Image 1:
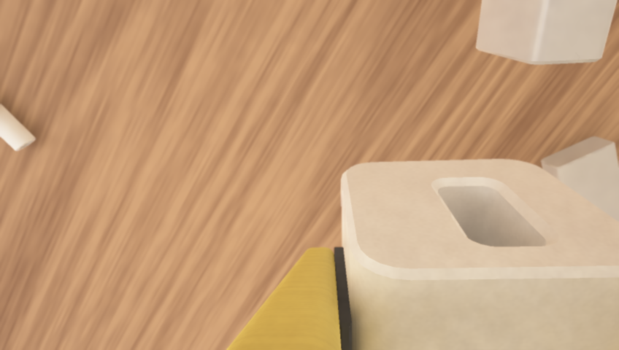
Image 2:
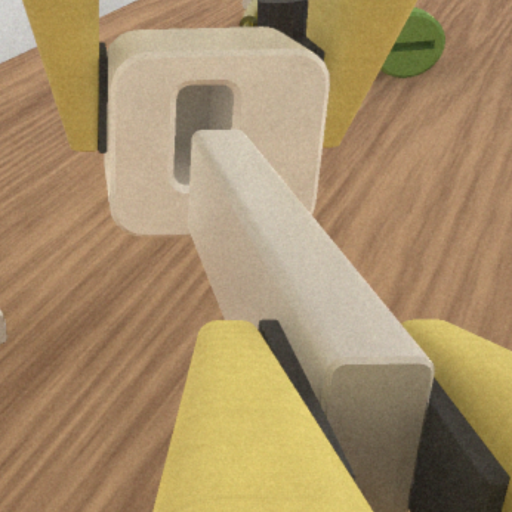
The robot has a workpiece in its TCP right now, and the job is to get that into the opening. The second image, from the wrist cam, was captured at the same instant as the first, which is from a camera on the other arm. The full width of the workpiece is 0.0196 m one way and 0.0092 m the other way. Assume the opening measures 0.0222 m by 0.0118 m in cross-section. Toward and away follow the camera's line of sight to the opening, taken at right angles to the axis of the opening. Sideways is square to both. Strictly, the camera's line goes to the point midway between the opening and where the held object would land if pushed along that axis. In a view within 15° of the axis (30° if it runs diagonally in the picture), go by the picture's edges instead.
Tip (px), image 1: [528, 54]
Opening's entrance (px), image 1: [486, 205]
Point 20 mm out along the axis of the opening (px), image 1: [505, 94]
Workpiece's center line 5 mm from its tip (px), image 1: [535, 18]
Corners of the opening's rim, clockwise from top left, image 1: [434, 180], [493, 179], [556, 240], [476, 241]
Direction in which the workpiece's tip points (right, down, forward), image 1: [0.05, 0.91, 0.41]
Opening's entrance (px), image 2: [204, 138]
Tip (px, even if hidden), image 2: [215, 181]
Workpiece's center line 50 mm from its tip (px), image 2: [300, 331]
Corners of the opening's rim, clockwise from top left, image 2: [177, 87], [236, 85], [229, 186], [173, 187]
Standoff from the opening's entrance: 26 mm
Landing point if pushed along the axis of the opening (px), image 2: [192, 138]
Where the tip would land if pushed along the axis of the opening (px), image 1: [499, 205]

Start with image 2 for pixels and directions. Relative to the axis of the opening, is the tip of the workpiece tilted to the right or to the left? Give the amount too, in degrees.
Left, 1°

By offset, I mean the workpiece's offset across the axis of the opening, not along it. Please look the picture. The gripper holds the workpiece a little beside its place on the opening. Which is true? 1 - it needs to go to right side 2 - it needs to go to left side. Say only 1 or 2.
1

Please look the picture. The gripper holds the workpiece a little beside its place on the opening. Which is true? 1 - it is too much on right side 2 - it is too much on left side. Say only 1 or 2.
2

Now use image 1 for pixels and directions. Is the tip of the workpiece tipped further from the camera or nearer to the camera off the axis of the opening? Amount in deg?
Further, 1°
